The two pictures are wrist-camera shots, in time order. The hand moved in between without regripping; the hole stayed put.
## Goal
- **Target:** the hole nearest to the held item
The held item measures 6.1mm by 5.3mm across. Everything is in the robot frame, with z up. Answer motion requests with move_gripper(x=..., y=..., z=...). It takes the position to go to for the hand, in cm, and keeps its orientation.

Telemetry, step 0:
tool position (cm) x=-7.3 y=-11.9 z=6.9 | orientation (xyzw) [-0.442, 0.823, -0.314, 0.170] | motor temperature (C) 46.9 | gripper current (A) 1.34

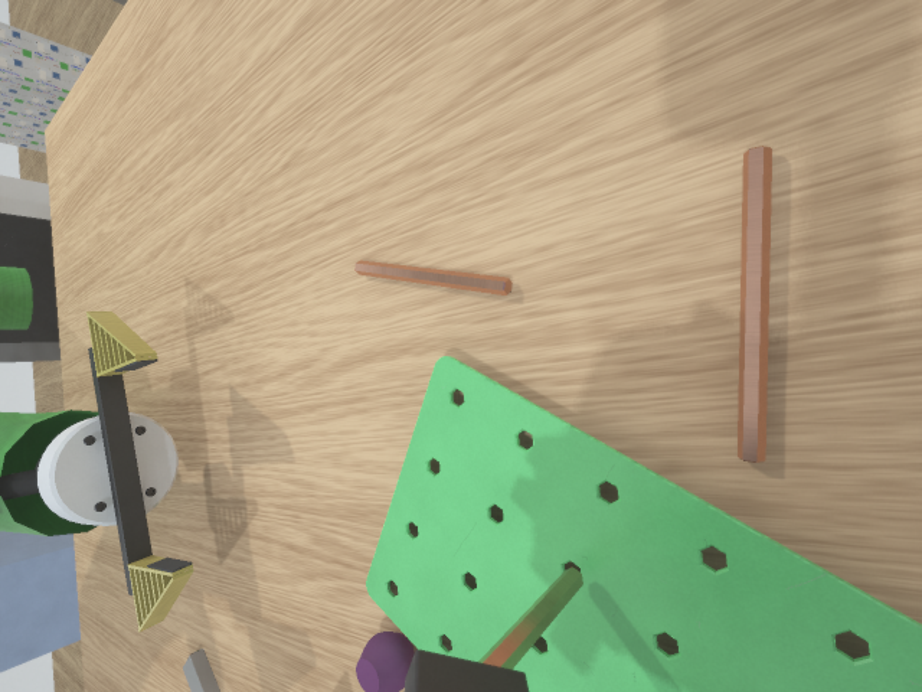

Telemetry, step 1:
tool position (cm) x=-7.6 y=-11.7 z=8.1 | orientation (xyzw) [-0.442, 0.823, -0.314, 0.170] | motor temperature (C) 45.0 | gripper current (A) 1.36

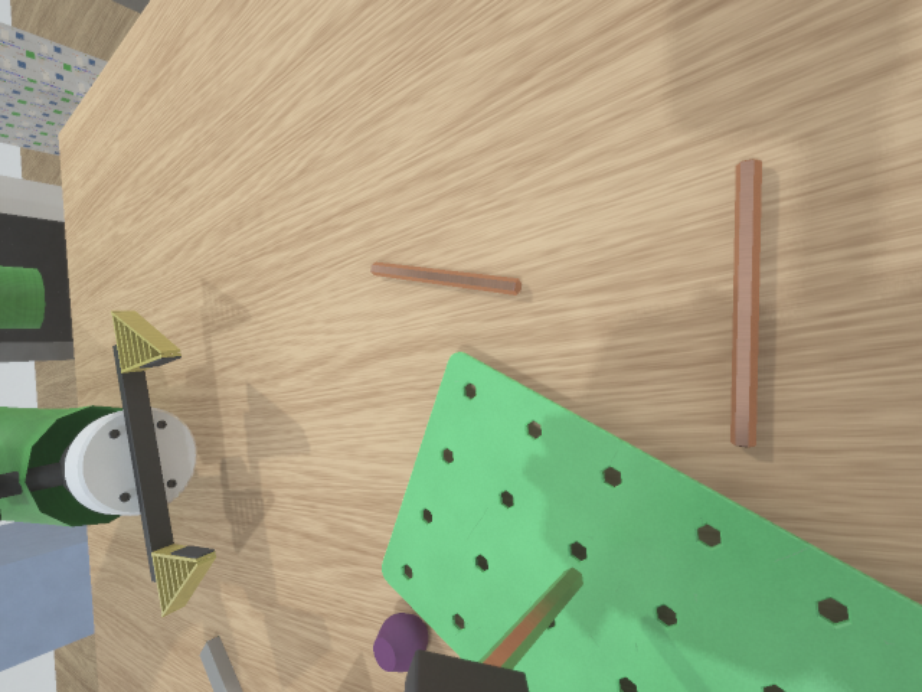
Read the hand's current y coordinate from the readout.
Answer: -11.7
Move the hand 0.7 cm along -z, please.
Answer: move_gripper(x=-7.6, y=-11.7, z=7.4)
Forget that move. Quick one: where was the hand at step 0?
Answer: x=-7.3 y=-11.9 z=6.9
